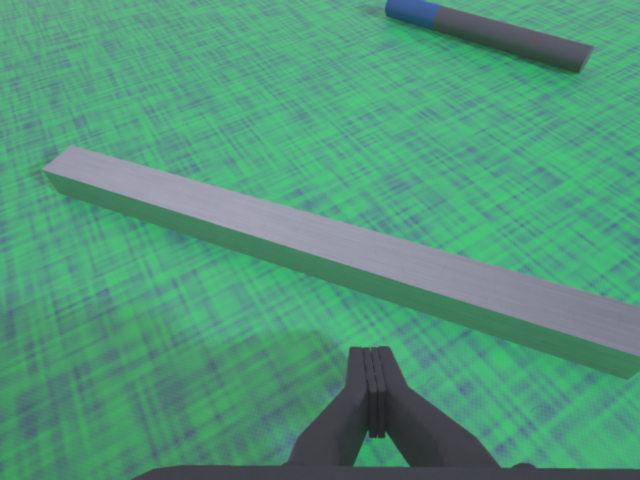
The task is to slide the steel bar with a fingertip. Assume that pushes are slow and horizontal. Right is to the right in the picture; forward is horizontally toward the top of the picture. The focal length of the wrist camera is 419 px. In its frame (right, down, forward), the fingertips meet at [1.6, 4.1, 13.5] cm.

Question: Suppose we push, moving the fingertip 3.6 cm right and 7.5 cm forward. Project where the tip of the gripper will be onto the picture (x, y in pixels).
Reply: [441, 197]

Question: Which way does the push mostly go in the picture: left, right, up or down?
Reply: up

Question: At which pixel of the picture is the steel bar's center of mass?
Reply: [294, 239]

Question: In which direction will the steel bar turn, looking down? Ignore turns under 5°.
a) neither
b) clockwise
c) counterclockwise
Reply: c

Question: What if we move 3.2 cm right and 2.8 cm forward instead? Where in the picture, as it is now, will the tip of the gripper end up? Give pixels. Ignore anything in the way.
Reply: [451, 290]
